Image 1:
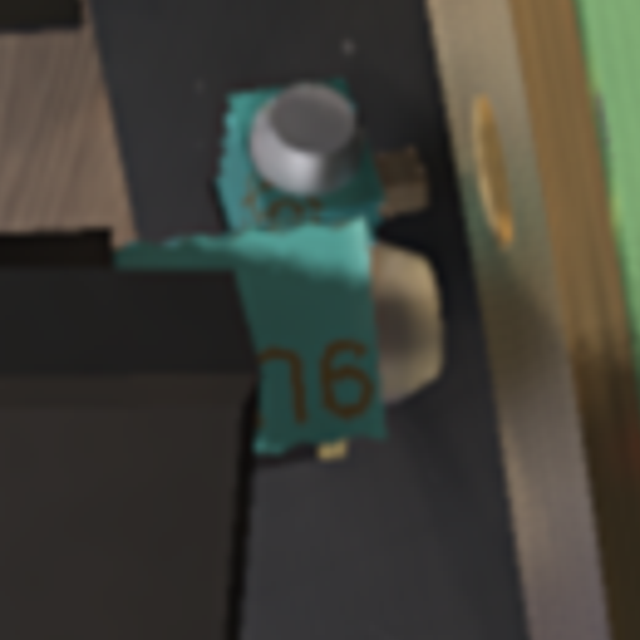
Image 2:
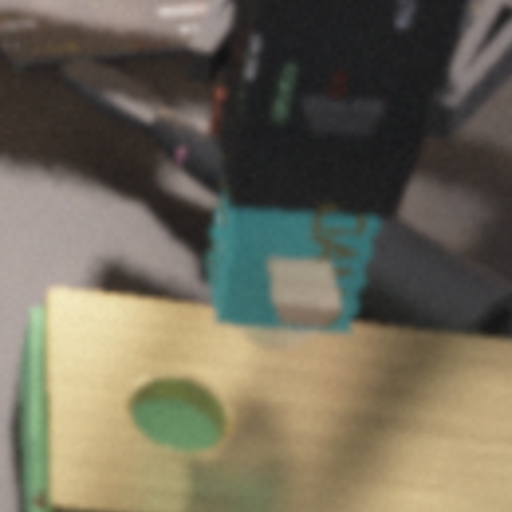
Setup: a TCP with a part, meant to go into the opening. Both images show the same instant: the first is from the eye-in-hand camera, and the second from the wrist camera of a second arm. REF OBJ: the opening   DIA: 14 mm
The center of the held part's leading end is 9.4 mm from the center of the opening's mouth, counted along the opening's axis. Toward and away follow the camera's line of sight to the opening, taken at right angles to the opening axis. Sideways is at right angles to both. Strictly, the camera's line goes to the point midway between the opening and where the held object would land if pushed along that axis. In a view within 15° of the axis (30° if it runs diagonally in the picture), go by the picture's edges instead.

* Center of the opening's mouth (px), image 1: [491, 170]
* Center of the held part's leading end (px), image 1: [427, 317]
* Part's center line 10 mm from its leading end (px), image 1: [313, 330]
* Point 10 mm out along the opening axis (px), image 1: [384, 188]
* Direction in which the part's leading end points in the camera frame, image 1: [0.99, -0.10, 0.02]
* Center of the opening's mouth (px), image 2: [179, 411]
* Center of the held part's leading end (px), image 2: [269, 325]
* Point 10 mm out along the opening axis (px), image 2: [194, 363]
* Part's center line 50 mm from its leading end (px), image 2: [338, 26]
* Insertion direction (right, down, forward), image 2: [-0.07, 0.74, 0.67]
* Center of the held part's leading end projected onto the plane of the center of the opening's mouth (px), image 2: [254, 369]
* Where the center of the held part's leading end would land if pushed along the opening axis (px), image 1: [532, 298]
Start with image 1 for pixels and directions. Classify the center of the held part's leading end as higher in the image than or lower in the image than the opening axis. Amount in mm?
Lower, 11.9 mm
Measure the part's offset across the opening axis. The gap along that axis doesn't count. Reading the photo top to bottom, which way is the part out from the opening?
Toward the bottom
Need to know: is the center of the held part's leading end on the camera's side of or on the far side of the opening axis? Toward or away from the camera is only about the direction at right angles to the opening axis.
Camera's side
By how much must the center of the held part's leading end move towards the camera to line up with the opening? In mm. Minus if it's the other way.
-9.3
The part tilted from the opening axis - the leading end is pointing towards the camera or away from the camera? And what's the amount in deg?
Away, 4 degrees
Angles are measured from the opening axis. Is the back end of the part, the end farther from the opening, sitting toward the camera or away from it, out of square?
Toward the camera
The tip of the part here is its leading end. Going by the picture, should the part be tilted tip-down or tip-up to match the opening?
tip-up
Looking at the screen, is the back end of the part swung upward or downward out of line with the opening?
upward
